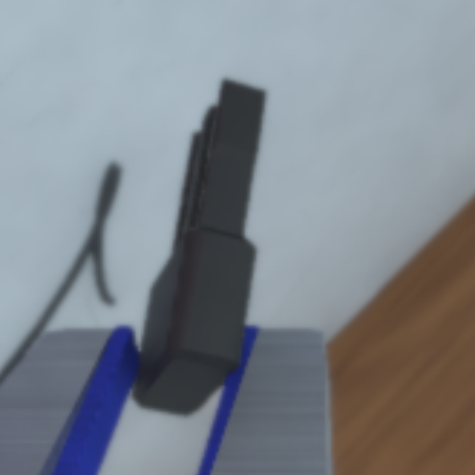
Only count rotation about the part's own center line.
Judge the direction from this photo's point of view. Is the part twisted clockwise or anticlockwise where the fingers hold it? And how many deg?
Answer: clockwise, 26.6°
